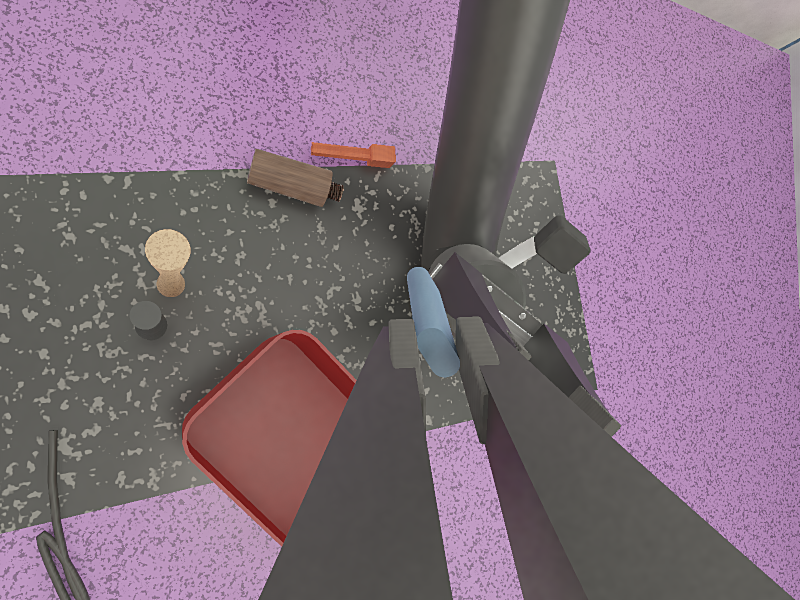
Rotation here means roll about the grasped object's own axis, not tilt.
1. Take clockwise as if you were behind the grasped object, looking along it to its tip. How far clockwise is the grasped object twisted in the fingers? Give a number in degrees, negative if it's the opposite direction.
-29
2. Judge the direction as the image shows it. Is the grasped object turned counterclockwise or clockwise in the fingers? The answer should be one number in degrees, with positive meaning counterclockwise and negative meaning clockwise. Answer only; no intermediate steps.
+29
